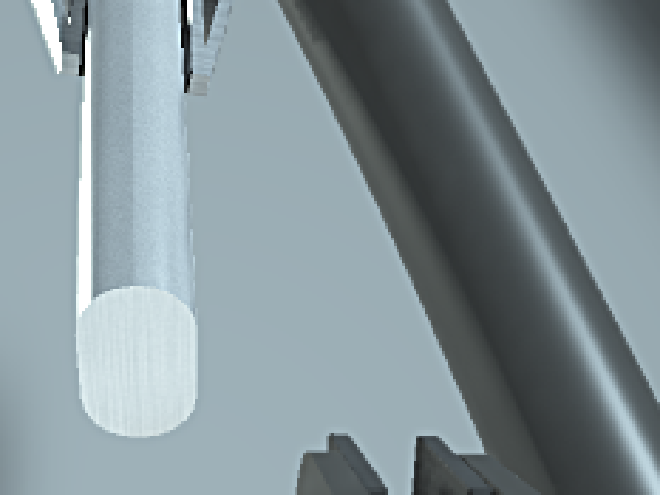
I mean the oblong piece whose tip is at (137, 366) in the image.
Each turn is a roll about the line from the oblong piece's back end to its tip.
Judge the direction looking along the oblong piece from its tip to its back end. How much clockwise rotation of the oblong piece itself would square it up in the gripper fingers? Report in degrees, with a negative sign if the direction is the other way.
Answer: 11
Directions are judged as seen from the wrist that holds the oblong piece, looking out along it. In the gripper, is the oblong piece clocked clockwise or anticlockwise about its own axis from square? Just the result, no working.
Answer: clockwise
